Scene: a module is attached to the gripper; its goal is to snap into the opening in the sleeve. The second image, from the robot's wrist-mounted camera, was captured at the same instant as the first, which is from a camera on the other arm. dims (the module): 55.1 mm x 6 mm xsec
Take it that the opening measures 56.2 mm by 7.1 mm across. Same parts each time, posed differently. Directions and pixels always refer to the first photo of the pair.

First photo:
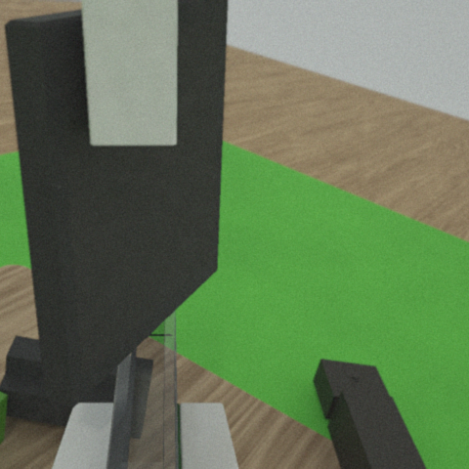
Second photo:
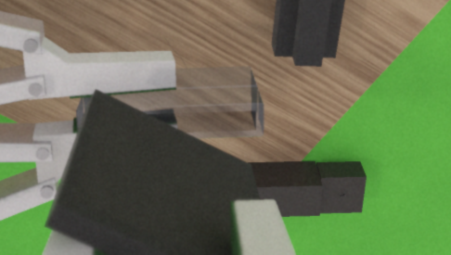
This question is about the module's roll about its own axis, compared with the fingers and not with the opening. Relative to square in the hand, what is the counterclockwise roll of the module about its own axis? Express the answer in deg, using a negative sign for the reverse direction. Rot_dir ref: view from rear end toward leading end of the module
-30

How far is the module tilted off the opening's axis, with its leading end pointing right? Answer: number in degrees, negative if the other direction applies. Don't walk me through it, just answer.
0

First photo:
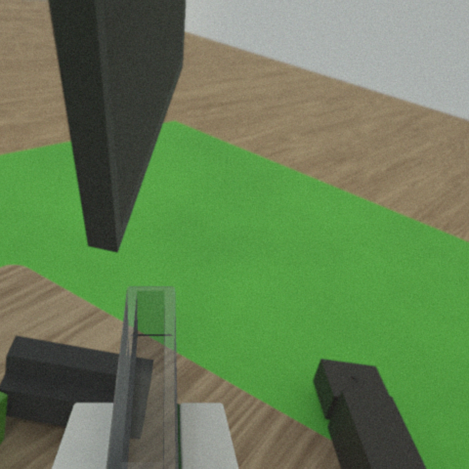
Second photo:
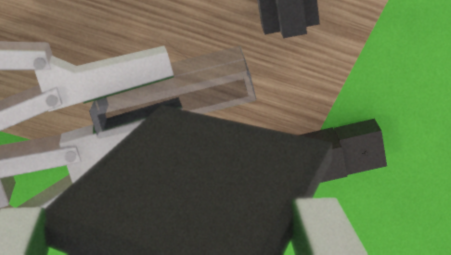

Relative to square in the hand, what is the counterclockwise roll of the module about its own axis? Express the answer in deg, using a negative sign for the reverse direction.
2

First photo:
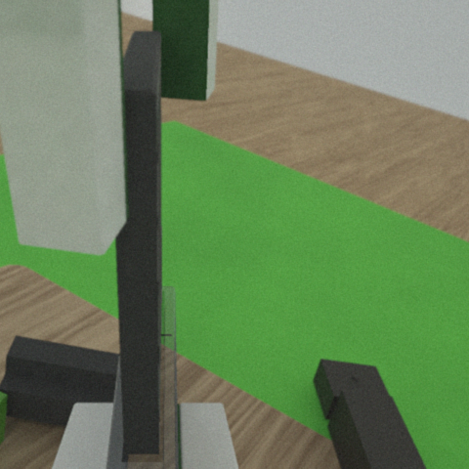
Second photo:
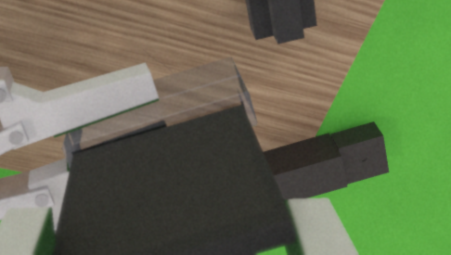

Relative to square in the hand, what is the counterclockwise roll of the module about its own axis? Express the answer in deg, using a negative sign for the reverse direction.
14

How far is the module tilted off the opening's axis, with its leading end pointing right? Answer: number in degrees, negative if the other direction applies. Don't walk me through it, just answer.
0

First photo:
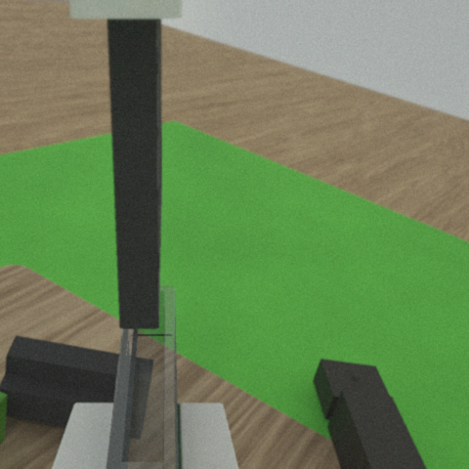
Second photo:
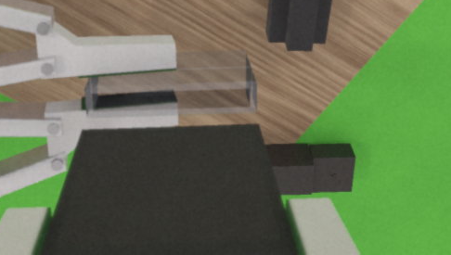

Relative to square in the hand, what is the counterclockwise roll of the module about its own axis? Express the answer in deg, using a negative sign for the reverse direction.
0

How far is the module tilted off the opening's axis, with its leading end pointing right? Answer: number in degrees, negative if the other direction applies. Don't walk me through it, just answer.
0
